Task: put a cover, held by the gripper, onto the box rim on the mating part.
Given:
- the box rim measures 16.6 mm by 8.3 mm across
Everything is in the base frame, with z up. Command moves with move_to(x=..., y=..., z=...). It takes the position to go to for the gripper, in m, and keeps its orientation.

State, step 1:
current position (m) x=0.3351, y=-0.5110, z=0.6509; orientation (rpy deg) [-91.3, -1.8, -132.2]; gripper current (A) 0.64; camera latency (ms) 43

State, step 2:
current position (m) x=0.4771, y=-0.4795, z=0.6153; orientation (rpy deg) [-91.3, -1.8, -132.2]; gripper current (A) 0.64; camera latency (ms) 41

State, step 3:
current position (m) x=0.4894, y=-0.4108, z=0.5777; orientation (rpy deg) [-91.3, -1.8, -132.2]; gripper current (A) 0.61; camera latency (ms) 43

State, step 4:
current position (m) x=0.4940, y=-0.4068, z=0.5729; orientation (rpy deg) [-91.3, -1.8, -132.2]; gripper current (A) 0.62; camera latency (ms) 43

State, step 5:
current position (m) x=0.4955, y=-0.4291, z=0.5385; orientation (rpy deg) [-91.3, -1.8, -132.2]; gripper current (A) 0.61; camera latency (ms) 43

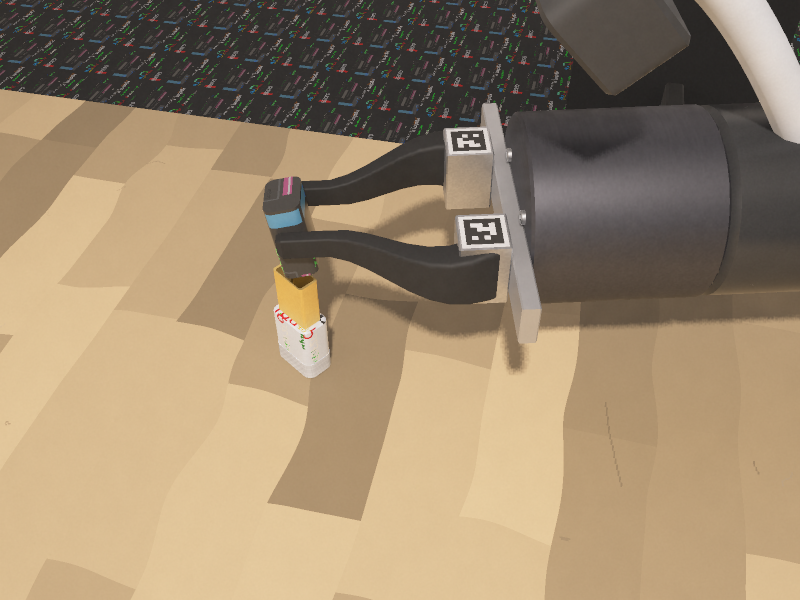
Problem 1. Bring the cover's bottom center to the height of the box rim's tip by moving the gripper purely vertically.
move_to(x=0.4955, y=-0.4291, z=0.5325)
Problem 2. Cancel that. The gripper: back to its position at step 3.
move_to(x=0.4894, y=-0.4108, z=0.5777)
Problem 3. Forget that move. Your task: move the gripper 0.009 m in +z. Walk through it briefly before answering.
Now at x=0.4955, y=-0.4291, z=0.5385
Move by x=0.0000, y=0.0000, z=0.0090
x: 0.4955 + 0.0000 = 0.4955
y: -0.4291 + 0.0000 = -0.4291
z: 0.5385 + 0.0090 = 0.5475
=> move_to(x=0.4955, y=-0.4291, z=0.5475)
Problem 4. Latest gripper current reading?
0.61 A
